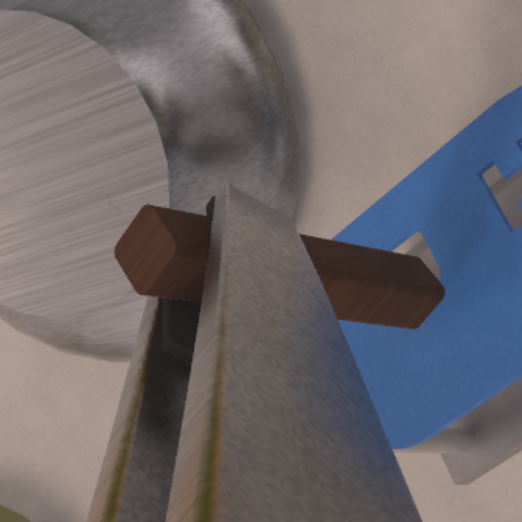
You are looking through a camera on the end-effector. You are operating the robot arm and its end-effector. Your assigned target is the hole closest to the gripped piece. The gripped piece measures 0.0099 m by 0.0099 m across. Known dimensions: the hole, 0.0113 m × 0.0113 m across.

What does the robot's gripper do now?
Turn the gripped piece 13° clockwise, as seen from its back end. Move the gripped piece 3.9 mm up in the image and 6.4 mm farther from the camera. Then guide it straight in.
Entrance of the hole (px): (408, 269)
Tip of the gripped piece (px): (414, 292)
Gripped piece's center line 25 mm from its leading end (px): (322, 277)
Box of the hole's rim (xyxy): [374, 226, 444, 312]
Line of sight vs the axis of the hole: 36°
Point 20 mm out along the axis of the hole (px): (338, 256)
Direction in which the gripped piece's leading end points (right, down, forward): [0.72, 0.17, 0.67]
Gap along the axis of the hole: 6.0 mm
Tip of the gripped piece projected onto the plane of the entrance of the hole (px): (434, 295)
